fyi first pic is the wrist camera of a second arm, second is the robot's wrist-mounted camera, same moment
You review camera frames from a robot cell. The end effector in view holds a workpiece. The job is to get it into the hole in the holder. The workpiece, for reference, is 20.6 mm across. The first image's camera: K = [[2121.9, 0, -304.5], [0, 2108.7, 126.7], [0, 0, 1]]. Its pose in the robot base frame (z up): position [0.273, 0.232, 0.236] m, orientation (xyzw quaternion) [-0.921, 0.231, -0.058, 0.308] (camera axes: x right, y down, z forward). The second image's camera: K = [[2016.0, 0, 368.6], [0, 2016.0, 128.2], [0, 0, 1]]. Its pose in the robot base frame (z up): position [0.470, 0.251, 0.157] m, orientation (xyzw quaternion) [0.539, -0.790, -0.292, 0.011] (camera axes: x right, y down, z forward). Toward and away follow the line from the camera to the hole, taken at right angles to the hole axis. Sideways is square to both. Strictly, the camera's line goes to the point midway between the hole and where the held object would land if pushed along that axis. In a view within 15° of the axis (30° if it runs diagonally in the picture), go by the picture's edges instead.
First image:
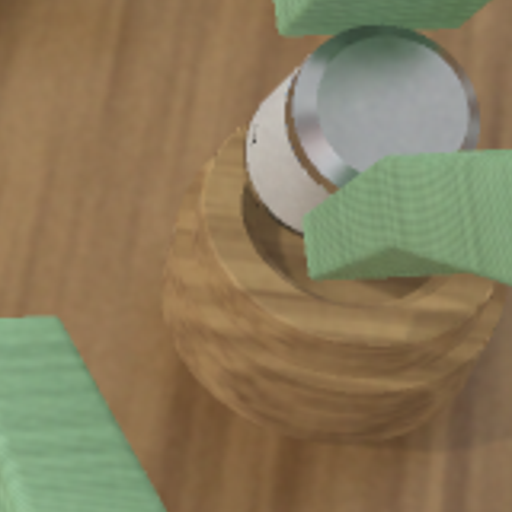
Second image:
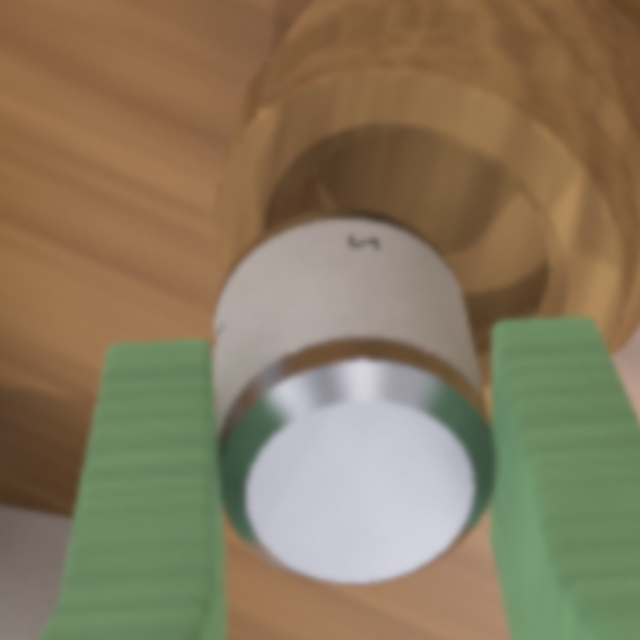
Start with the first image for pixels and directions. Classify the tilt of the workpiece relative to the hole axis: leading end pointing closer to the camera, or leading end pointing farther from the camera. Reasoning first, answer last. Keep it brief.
Leading end at [323, 163]
20 mm back along its center line: [375, 121]
If it were straight, that would be at [359, 62]
The difference has a component of 43.4 px closer to the camera
At about 6.83 px/mm, that's 43.4 / 6.83 = 6.4 mm
Its rear end leans asin(6.4 / 20) = 19° that way, so its leading end points farther from the camera
Final answer: farther

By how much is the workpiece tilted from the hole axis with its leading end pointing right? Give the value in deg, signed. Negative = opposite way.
-11

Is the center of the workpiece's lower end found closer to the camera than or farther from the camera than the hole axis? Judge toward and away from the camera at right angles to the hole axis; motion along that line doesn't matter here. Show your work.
The first image: leading end at [323, 163], hole at [353, 216]
The second image: leading end at [337, 302], hole at [413, 262]
Let g be the gap along the axis, d the offset away from the first image's camera, and s the offset to the right in the first image
s ≈ -5.3 mm
In the first image it looks 4.8 mm out along the axis: 0.6 g + 0.8 d + 0.01 s = 4.8
In the second image it looks -4.0 mm across the axis (right is positive): -1.0 d + 0.08 s = -4.0
Solving: g = 3.3 mm, d = 3.6 mm
Final answer: farther
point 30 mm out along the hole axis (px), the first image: [412, 63]
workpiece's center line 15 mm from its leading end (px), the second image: [350, 407]
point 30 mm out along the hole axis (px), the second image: [296, 482]
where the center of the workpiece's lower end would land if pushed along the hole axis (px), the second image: [349, 281]
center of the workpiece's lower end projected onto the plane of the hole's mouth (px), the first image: [318, 179]

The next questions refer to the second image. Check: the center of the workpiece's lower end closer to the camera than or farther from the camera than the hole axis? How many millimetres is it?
5.1 mm farther

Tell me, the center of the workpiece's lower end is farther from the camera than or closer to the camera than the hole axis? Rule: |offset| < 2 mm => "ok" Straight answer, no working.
farther

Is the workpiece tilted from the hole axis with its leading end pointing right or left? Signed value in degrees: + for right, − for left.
-19
